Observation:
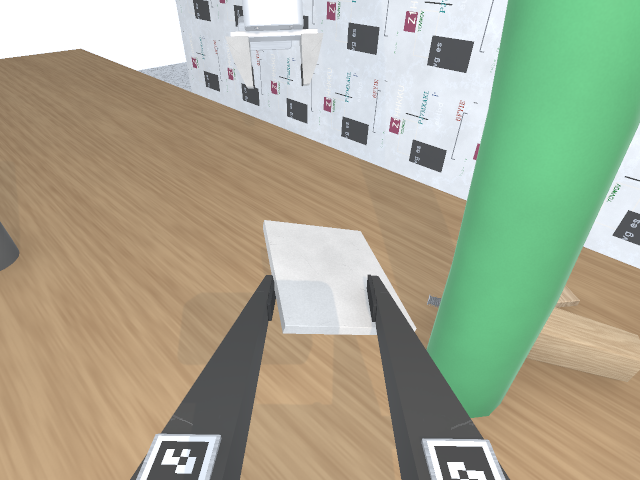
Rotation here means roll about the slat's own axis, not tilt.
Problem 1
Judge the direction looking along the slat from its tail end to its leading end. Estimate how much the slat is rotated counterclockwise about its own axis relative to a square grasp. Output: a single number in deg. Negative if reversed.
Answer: -15
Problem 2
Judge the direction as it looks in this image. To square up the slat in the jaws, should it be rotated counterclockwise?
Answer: Yes
